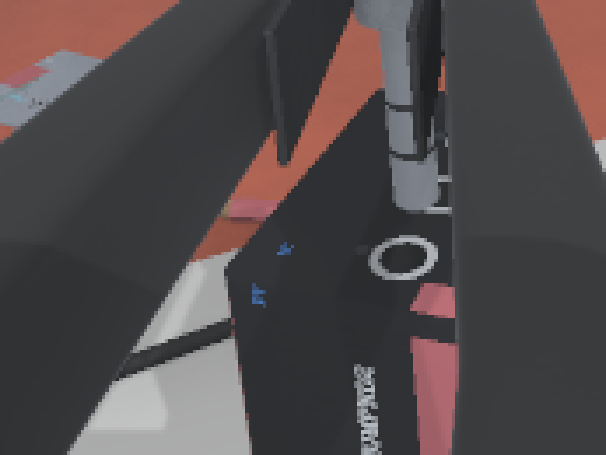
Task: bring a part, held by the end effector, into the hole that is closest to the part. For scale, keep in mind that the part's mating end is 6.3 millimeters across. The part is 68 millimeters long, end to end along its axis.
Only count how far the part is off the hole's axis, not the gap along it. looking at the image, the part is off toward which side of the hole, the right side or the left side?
the right side
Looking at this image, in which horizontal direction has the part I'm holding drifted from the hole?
To the right.
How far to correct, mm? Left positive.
2.5 mm
